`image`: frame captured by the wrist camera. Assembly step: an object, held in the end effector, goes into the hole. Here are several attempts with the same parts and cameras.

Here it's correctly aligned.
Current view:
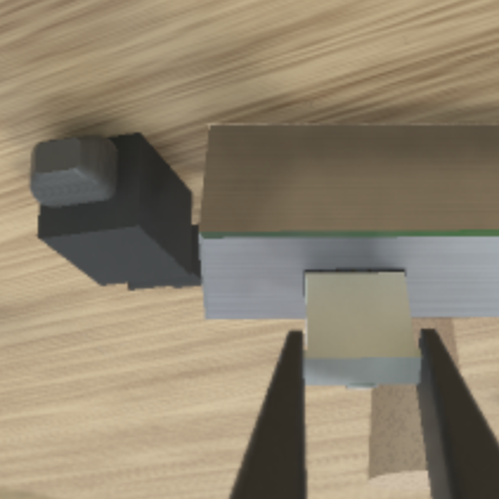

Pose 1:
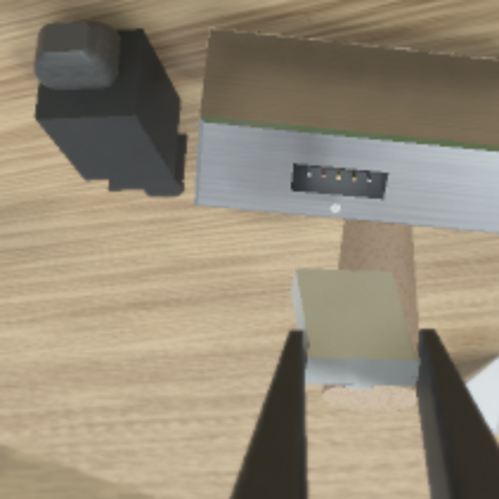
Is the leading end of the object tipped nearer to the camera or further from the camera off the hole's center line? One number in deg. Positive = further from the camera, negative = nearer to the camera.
-3

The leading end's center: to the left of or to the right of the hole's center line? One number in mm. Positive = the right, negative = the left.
-1.0

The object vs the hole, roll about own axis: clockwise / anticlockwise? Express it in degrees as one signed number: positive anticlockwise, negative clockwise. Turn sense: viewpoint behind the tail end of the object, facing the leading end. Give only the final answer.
-2

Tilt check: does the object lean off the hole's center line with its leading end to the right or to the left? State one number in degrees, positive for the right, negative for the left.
-6

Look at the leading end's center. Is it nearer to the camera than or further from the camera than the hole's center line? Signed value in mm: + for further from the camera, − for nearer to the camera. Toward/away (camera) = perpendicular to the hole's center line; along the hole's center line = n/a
6.1

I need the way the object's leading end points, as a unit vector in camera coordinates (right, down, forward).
[-0.13, -0.68, 0.72]

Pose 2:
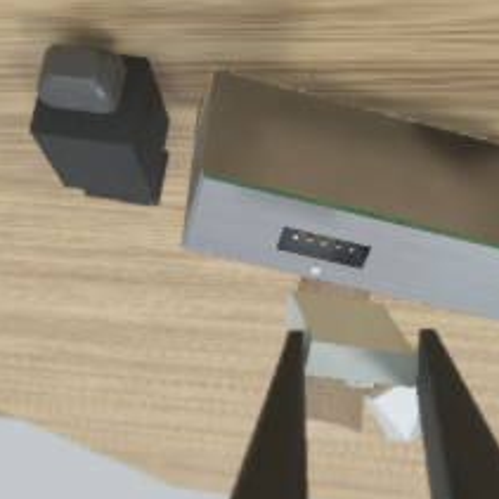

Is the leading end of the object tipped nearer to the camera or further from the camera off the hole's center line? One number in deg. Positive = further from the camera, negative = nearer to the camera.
19

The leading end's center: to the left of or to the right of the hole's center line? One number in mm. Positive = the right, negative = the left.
1.5

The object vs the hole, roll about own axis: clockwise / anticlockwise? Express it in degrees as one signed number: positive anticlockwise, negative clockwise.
2

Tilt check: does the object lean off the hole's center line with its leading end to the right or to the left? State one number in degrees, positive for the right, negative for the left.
-12

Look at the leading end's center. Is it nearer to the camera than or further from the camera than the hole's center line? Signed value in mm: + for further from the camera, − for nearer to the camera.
-4.6

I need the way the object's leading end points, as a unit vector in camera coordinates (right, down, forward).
[-0.20, -0.42, 0.88]

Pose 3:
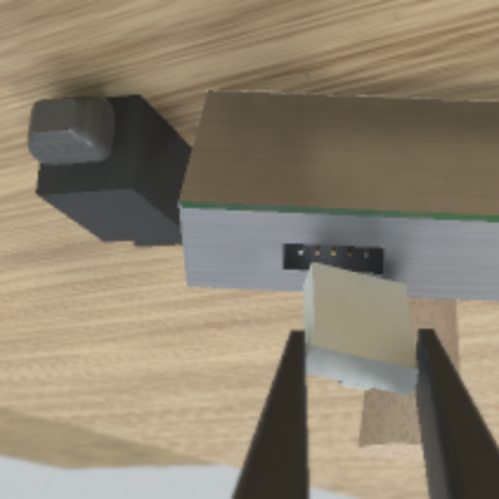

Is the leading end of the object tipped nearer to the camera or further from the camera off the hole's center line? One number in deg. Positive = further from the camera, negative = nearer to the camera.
3

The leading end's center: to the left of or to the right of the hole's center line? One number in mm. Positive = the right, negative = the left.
4.3

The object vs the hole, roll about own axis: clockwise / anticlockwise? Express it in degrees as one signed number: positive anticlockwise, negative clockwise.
-17

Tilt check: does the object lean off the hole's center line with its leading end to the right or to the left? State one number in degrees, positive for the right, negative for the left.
-5

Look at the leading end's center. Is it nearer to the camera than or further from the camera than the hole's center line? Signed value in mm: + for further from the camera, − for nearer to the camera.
2.5

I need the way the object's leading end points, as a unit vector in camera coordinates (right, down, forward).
[-0.03, -0.65, 0.76]

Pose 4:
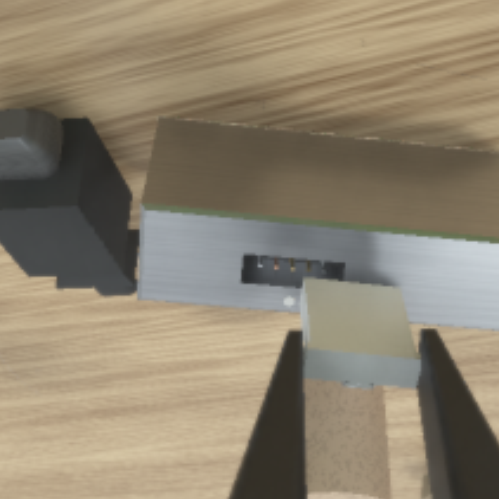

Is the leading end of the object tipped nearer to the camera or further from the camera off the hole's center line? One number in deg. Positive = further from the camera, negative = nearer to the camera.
1

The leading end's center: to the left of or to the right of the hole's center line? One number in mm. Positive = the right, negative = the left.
10.1

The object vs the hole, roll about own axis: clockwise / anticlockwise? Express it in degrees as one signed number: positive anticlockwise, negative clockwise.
-2

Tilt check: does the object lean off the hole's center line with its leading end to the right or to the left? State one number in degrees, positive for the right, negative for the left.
-2

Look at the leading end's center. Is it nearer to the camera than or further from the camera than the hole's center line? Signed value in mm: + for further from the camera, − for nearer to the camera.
5.1

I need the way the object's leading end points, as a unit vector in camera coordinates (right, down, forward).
[-0.07, -0.56, 0.83]

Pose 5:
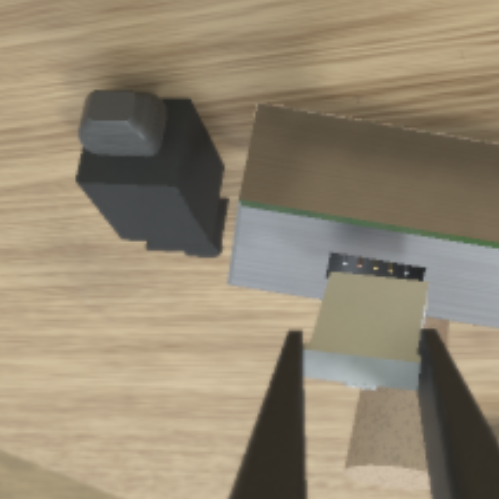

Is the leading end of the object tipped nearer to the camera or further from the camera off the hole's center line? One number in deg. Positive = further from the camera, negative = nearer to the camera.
2

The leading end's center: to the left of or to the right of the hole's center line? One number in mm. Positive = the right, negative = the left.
0.7

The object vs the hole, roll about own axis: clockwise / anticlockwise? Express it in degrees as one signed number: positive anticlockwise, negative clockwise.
9

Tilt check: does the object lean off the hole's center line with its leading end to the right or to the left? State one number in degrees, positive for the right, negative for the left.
7

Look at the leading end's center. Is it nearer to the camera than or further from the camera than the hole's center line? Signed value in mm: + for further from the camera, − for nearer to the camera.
-3.6

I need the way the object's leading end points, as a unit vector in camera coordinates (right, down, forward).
[0.17, -0.61, 0.77]
